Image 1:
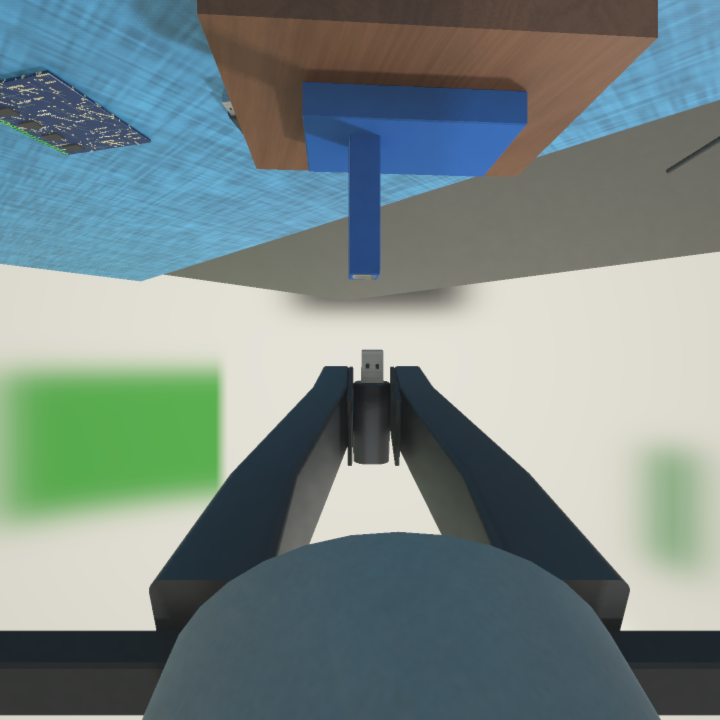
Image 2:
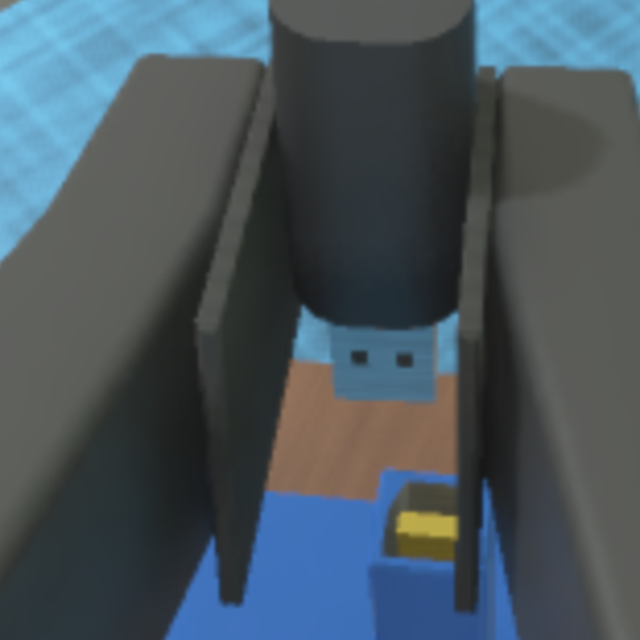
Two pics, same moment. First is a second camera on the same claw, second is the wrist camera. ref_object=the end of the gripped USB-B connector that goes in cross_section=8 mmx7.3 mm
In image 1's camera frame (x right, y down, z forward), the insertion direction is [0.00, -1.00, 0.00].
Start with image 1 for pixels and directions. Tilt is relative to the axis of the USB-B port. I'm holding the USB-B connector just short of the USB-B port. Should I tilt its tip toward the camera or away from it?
Away from the camera.

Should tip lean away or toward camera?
away

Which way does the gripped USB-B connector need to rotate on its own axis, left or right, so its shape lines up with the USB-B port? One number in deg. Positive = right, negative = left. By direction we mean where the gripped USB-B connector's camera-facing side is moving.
4
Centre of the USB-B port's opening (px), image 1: (364, 277)
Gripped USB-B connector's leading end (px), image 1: (372, 349)
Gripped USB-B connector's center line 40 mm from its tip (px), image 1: (371, 456)
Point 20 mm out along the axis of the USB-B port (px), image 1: (364, 331)
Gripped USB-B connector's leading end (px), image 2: (388, 365)
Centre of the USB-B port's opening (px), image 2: (432, 521)
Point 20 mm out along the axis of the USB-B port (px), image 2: (427, 408)
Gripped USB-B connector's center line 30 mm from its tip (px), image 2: (377, 103)
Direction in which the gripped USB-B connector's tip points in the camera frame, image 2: [-0.03, 0.70, 0.72]
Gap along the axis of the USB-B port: 26.7 mm
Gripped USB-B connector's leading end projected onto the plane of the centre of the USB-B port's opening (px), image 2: (399, 521)
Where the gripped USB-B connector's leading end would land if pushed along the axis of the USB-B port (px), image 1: (372, 277)
